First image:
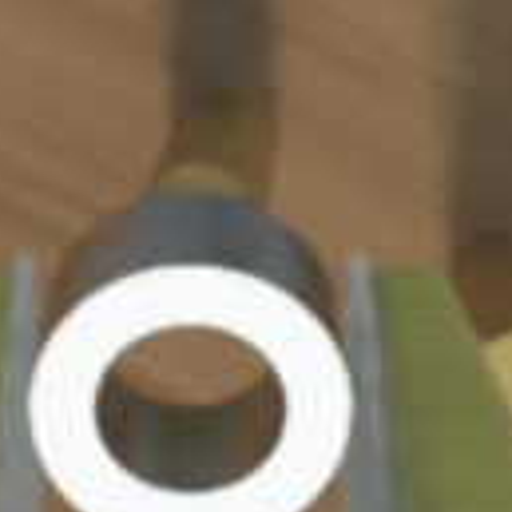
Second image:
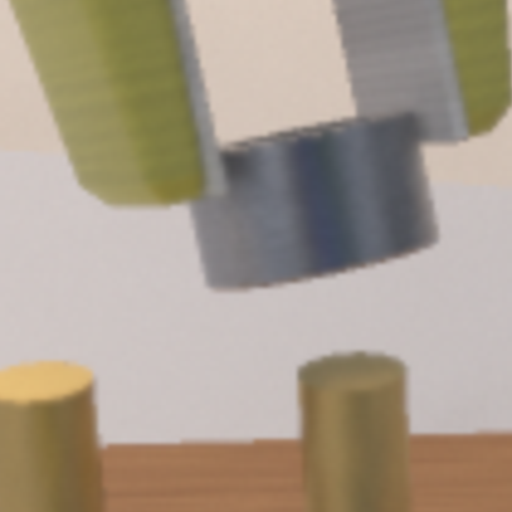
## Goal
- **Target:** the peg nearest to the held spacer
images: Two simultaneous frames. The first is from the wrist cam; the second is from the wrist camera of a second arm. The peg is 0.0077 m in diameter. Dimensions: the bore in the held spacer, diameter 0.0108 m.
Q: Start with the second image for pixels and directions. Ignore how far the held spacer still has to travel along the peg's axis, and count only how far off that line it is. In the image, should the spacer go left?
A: No

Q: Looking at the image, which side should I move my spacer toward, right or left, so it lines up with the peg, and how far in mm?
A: Right, 1.5 mm

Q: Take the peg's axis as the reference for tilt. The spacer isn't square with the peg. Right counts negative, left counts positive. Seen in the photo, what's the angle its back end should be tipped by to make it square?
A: -9°

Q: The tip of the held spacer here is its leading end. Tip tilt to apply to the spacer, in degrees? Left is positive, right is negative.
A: +9°

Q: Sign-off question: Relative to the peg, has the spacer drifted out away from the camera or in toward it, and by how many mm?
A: Out away from the camera, 3.6 mm

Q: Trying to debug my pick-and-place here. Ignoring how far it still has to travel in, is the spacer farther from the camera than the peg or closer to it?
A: Farther

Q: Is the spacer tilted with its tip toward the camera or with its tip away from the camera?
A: It's tilted 12° with its tip toward the camera.

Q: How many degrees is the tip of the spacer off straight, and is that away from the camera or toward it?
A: 12°, toward the camera
